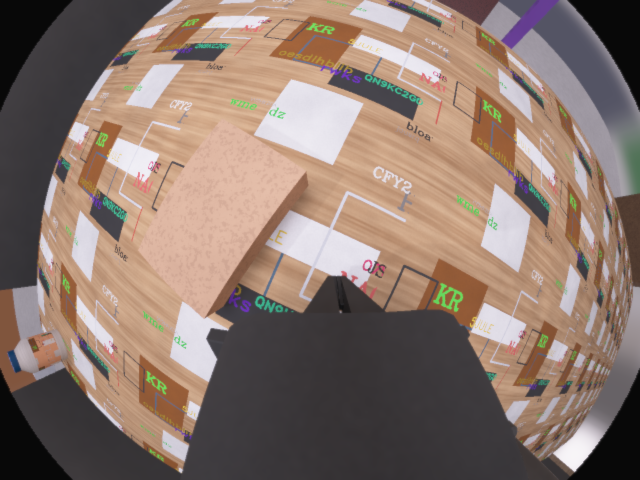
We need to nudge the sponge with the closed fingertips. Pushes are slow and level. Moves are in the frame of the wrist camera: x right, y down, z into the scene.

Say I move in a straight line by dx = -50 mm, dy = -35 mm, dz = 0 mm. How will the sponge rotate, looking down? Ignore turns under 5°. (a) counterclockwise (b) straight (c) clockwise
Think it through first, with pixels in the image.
The push goes from [336, 278] to [242, 213].
In the image, it goes mostly left.
The center of mass is at [216, 216].
The push's line passes above the center of mass.
Pushing left, above the center of mass, turns it counterclockwise.
Answer: a

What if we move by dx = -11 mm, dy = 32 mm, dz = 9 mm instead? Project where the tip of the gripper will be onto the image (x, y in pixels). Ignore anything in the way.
[315, 328]

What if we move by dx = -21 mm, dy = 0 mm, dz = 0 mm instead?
[296, 278]

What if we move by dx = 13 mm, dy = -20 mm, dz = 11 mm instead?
[356, 239]
